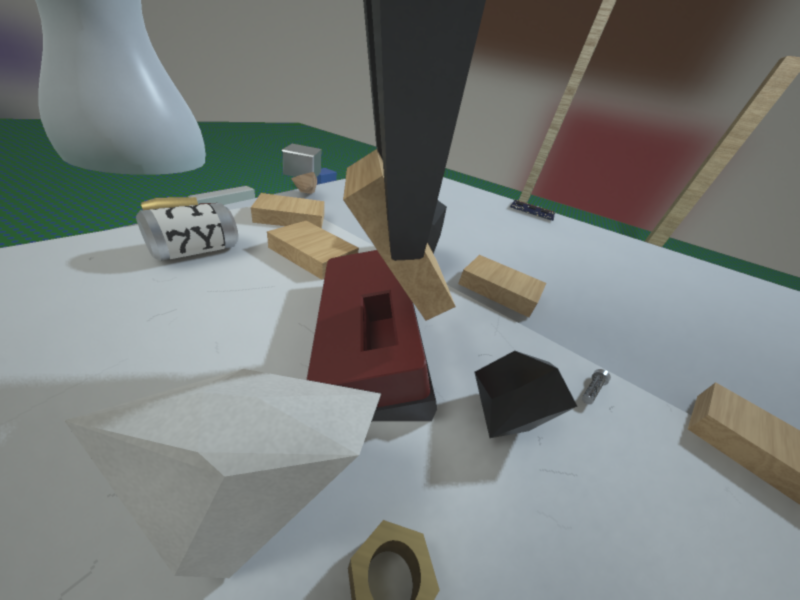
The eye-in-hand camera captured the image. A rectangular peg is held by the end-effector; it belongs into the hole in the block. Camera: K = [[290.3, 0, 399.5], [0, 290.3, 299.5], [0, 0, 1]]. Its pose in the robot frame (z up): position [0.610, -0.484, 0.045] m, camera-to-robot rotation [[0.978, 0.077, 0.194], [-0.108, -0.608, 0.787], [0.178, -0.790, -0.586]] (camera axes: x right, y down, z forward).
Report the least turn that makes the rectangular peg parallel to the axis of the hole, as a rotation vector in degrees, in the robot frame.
[0, 20, 0]
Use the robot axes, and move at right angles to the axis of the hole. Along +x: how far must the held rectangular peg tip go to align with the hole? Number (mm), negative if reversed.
-18.8
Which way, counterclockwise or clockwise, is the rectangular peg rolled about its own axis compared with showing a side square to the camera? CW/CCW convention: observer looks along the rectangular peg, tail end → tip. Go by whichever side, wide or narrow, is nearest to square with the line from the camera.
Clockwise
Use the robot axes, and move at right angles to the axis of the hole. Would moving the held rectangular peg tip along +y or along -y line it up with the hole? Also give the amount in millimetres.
-y, 2.0 mm
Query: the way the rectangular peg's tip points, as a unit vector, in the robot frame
[0.63, 0.00, -0.78]
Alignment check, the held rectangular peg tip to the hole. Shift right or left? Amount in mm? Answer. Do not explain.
Left, 19.8 mm
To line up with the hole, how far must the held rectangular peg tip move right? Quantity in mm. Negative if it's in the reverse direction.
-19.8
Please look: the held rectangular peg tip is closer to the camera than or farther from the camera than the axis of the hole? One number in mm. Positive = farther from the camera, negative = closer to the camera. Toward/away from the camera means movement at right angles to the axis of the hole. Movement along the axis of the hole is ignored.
+2.2
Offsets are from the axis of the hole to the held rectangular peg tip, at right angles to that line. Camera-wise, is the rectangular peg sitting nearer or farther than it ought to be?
farther
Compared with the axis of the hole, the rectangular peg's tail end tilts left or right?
Left
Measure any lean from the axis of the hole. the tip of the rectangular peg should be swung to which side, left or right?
left
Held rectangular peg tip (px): [431, 287]
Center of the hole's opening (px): [377, 317]
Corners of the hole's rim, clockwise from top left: [362, 295], [388, 291], [395, 343], [363, 349]
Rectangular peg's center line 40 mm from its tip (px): [366, 179]
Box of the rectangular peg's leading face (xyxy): [412, 260, 456, 321]
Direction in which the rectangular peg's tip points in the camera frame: [0.47, 0.66, 0.58]
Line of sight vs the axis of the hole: 50°
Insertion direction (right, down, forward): [0.14, 0.77, 0.62]
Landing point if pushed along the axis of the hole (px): [433, 303]
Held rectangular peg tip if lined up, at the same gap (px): [373, 301]
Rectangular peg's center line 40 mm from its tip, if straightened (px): [419, 158]
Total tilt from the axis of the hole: 20°
